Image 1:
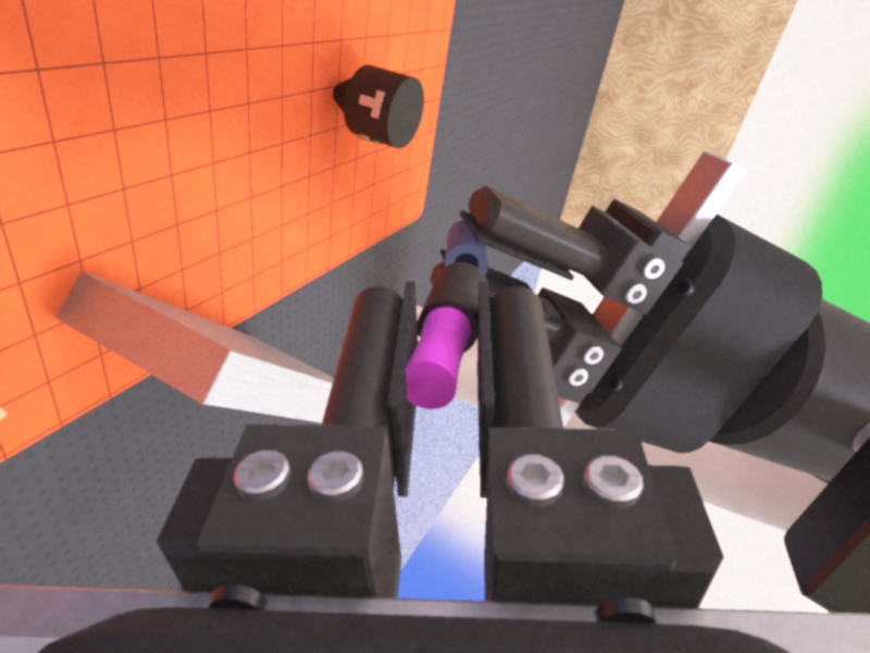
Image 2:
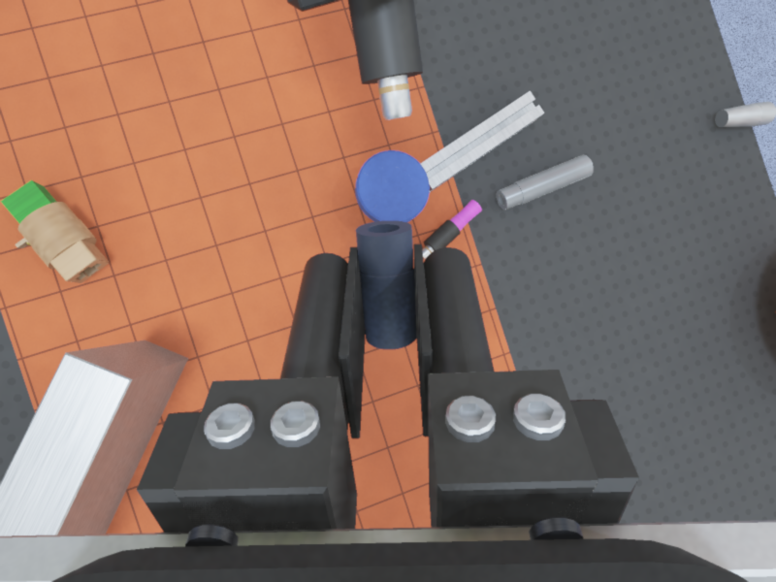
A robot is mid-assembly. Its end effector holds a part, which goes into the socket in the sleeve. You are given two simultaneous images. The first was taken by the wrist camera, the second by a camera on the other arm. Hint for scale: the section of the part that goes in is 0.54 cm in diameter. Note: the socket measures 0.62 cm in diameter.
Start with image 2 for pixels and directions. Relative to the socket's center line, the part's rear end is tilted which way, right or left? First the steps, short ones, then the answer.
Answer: Tip at (398, 117)
10 mm back along its center line: (389, 58)
If it were straight, that would be at (394, 57)
The difference has a component of 5.3 px left
At about 5.74 px/mm, that's 5.3 / 5.74 = 0.9 mm
Its rear end leans asin(0.9 / 10) = 5° that way, so its tip points right
=> Left
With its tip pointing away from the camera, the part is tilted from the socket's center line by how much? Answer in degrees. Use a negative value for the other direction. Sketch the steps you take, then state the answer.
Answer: If it were straight, the part would be seen about 86° from end-on
It's seen about 91° from end-on
Its rear end leans 91 - 86 = 5° away from the camera, so its tip points toward the camera
=> -5
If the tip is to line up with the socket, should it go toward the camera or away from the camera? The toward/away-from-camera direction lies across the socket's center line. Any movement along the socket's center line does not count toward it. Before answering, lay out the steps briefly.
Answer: Image 2: tip at (398, 117), socket at (383, 228)
Image 1: tip at (465, 275), socket at (466, 265)
Let g be the gap along the axis, d the offset away from image 2's camera, and s the offset to the right in image 2
s ≈ 4.0 mm
In image 2 it looks 19.5 mm out along the axis: 0.96 g + 0.27 d - 0.01 s = 19.5
In image 1 it looks -0.1 mm across the axis (right is positive): -0.89 d + 0.45 s = -0.1
Solving: g = 19.8 mm, d = 2.1 mm
=> Toward
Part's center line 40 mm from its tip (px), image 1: (432, 372)
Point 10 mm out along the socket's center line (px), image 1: (466, 279)
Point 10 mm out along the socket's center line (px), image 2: (379, 175)
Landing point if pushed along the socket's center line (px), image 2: (404, 223)
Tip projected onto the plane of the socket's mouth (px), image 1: (465, 247)
